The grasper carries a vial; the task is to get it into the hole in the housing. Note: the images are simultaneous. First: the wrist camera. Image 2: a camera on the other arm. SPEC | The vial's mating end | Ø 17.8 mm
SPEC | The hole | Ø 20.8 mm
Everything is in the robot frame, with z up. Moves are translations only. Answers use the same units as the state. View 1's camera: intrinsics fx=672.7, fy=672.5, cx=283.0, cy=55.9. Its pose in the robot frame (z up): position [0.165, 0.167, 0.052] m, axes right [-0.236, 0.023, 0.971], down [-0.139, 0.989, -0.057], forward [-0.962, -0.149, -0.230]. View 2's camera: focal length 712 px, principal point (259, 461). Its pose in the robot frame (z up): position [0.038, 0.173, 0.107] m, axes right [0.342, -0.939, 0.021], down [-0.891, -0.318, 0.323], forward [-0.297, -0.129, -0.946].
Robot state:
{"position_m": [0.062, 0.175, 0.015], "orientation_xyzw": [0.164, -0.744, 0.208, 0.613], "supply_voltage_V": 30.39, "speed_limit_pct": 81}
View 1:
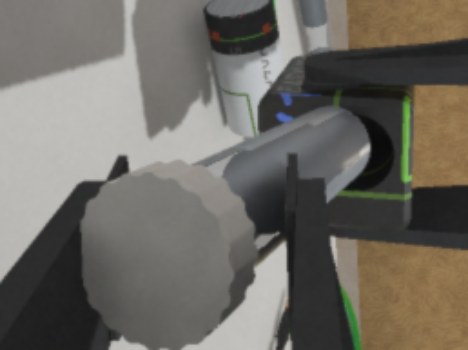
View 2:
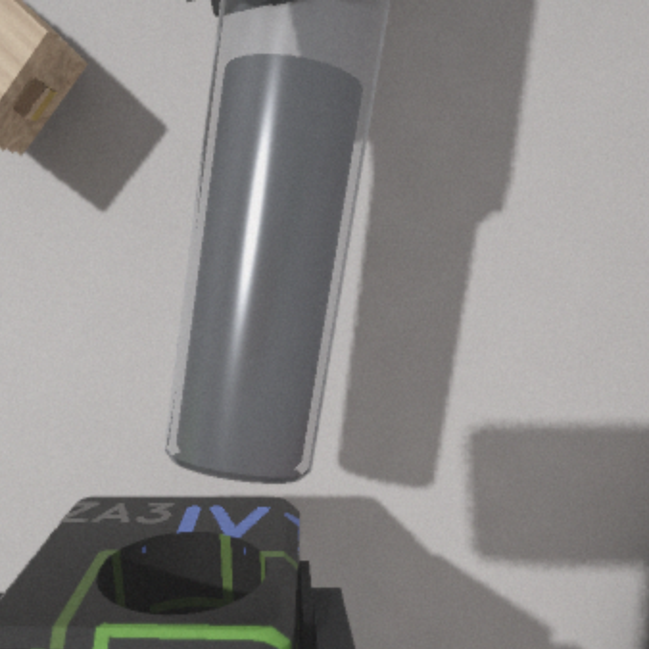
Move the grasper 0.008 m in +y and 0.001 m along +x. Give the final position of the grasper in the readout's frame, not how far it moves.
[0.063, 0.183, 0.015]
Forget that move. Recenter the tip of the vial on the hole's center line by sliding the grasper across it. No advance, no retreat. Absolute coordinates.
[0.059, 0.182, 0.018]
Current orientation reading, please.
[0.164, -0.744, 0.208, 0.613]
